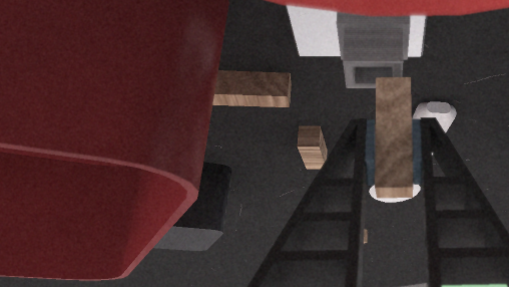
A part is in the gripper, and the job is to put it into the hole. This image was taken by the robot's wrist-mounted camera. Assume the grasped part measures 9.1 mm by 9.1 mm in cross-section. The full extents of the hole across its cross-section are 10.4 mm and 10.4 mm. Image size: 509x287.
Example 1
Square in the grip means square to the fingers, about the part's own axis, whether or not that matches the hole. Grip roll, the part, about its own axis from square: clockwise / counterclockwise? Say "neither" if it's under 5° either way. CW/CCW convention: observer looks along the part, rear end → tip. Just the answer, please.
neither
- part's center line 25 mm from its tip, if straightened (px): (394, 175)
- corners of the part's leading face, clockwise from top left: (375, 77), (410, 77), (410, 92), (377, 92)
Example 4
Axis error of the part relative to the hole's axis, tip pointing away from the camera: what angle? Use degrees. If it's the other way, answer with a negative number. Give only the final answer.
0.0
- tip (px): (393, 85)
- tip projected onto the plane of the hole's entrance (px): (393, 76)
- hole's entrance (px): (373, 76)
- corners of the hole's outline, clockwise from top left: (353, 67), (392, 67), (392, 85), (355, 84)
